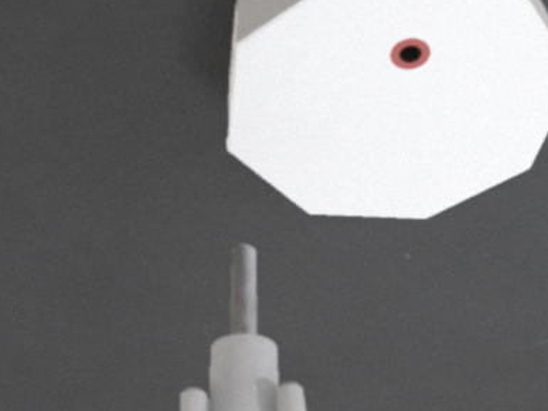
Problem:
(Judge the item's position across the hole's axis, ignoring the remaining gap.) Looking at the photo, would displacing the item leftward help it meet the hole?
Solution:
No
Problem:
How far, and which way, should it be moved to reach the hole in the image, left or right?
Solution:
32 mm right
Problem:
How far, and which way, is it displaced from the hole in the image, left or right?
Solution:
32 mm left
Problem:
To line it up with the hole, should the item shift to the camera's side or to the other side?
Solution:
the camera's side
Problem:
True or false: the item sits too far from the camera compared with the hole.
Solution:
True
